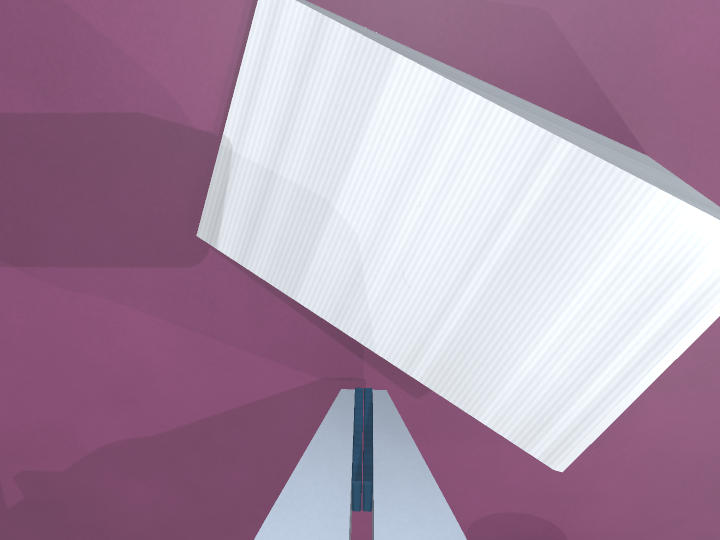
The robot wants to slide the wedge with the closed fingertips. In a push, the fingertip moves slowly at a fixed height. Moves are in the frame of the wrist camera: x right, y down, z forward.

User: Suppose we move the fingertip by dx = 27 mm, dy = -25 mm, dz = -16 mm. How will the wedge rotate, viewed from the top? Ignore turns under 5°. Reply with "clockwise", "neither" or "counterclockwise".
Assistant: counterclockwise
